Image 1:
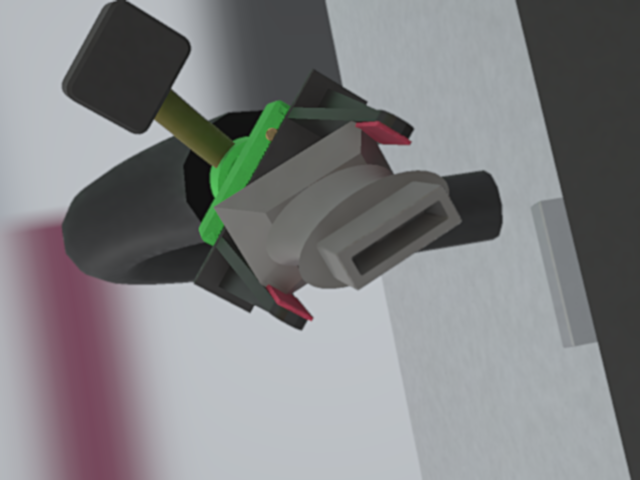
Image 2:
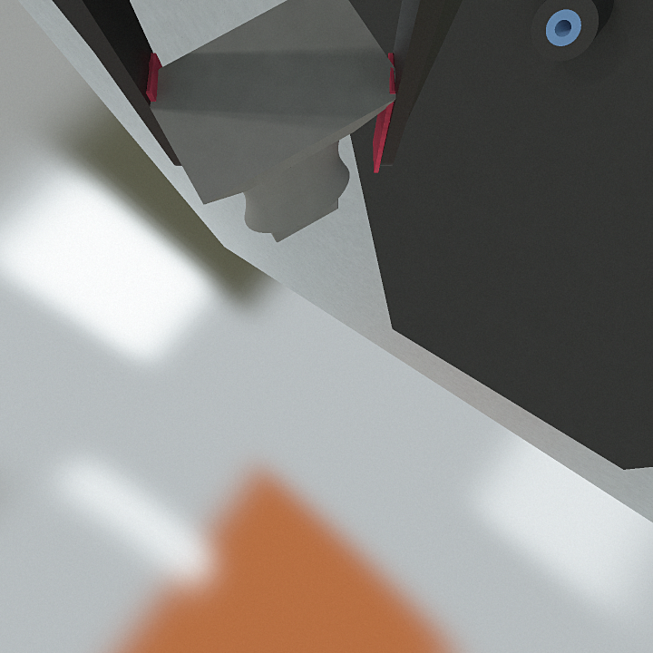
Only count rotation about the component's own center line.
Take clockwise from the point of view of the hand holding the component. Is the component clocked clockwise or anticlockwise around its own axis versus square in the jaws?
anticlockwise

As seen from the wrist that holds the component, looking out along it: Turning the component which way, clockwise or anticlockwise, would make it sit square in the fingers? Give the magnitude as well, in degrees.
30° clockwise

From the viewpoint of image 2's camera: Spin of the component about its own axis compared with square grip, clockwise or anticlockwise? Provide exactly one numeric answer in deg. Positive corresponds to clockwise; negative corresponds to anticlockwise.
-30
